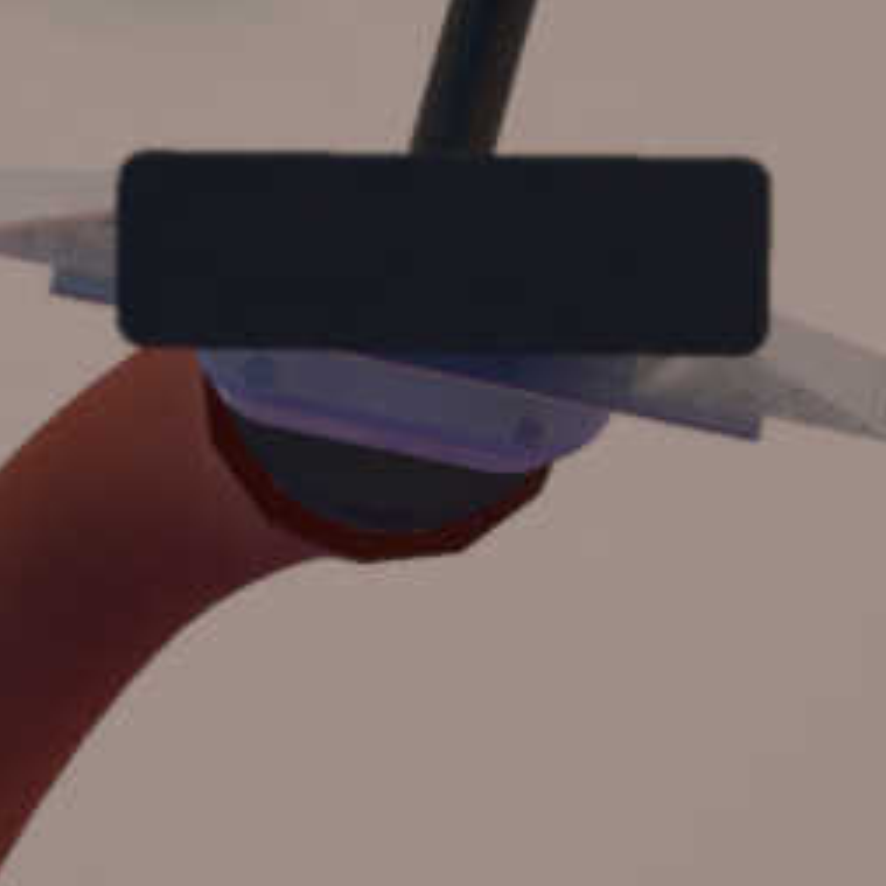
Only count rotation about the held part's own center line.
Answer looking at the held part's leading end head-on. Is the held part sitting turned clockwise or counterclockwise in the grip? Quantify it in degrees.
Counterclockwise, 11°
